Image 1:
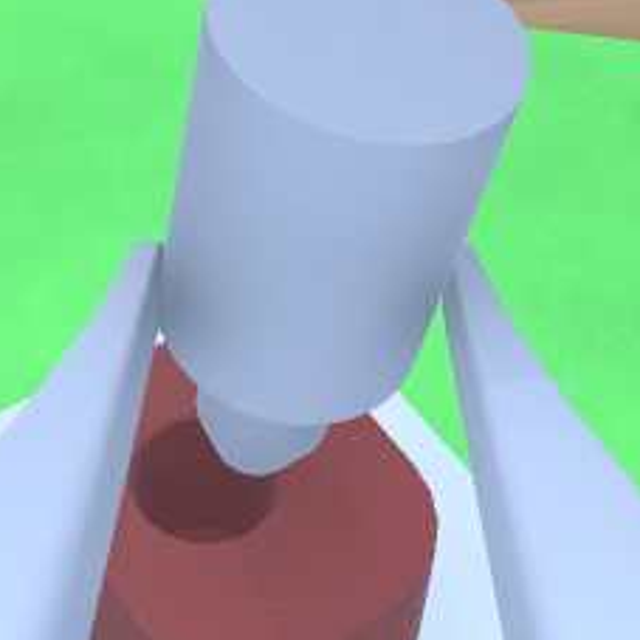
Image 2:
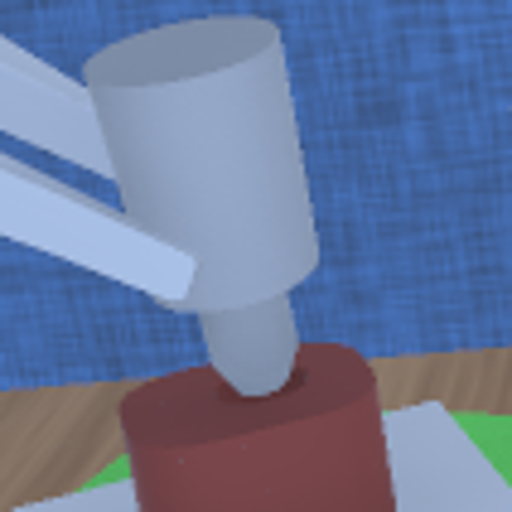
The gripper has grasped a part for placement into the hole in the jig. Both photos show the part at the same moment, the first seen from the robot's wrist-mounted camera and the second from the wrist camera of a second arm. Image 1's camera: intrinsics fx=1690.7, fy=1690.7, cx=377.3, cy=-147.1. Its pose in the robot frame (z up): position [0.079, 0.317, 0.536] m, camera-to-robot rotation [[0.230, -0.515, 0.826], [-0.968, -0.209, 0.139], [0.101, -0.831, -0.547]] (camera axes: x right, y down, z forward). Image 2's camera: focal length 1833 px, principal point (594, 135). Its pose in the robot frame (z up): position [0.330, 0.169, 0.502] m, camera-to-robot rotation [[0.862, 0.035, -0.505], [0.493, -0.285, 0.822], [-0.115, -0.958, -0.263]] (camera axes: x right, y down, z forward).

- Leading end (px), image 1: (253, 441)
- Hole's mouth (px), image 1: (207, 475)
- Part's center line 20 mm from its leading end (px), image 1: (298, 283)
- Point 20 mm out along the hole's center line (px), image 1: (218, 316)
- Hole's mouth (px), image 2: (260, 383)
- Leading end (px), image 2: (262, 382)
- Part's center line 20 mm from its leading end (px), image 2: (229, 246)
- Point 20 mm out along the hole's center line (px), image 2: (235, 242)
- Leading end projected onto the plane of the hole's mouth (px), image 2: (264, 394)
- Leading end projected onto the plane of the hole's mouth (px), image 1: (252, 454)
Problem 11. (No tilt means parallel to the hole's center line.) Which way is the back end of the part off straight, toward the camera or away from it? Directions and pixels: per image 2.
Toward the camera, by 6°.
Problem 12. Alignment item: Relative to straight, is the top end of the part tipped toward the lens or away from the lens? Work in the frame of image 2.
The top end is tipped 6° toward the lens.
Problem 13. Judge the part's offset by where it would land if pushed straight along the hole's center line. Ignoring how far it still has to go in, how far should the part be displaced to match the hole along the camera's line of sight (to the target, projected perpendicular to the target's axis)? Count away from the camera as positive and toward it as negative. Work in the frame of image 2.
+4.4 mm
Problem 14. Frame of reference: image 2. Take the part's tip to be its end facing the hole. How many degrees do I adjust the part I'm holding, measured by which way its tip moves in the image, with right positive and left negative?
-3°
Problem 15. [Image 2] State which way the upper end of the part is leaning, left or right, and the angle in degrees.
Left, 3 degrees
